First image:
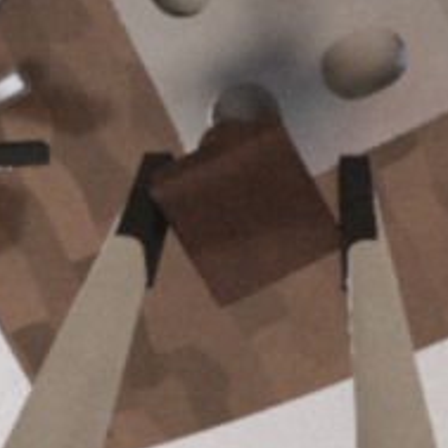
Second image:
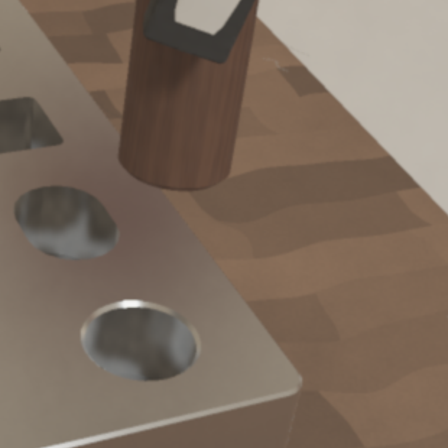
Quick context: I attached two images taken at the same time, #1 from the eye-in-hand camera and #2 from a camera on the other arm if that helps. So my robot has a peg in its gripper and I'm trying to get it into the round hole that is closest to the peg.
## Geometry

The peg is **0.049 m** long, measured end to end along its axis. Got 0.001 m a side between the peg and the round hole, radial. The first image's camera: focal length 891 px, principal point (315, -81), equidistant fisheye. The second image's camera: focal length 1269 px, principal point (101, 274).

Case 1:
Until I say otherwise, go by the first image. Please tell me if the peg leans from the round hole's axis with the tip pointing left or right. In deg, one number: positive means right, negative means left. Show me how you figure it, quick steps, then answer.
Tip at (233, 153)
30 mm back along its center line: (242, 189)
If it were straight, that would be at (223, 189)
The difference has a component of 19.6 px right
At about 5.02 px/mm, that's 19.6 / 5.02 = 3.9 mm
Its back end leans asin(3.9 / 30) = 7° that way, so its tip points left
So: -7

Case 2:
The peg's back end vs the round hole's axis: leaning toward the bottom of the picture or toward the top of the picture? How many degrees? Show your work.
Tip at (233, 153)
30 mm back along its center line: (242, 189)
If it were straight, that would be at (223, 189)
The difference has a component of 0.7 px toward the bottom of the picture
At about 4.74 px/mm, that's 0.7 / 4.74 = 0.1 mm
Its back end leans asin(0.1 / 30) = 0° that way
So: 0 degrees

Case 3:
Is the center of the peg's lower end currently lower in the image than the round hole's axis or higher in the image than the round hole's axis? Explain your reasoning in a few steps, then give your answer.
Tip at (233, 153), round hole at (246, 118)
Gap along the axis ≈ 35.5 mm
Pushed straight in, it lands at (242, 122)
Its miss has a component of 4.0 px toward the bottom of the picture
Scale that way ≈ 3.57 px/mm
Offset = 4.0 / 3.57 = 1.1 mm
So: Lower

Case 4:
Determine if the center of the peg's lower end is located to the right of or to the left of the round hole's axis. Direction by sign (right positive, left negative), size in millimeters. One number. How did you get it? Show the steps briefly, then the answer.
Tip at (233, 153), round hole at (246, 118)
Gap along the axis ≈ 35.5 mm
Pushed straight in, it lands at (242, 122)
Its miss has a component of 4.1 px left
Scale that way ≈ 3.69 px/mm
Offset = 4.1 / 3.69 = 1.1 mm
So: -1.1
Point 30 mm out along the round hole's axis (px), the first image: (239, 143)
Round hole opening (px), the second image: (140, 339)
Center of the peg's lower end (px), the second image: (173, 168)
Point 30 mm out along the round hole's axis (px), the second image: (161, 193)
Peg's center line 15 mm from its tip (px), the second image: (186, 76)
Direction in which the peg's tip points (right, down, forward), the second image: [-0.10, 0.86, 0.51]
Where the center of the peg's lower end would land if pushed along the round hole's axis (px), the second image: (147, 344)

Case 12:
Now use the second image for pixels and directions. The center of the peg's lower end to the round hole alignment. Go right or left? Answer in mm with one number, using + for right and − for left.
-1.2
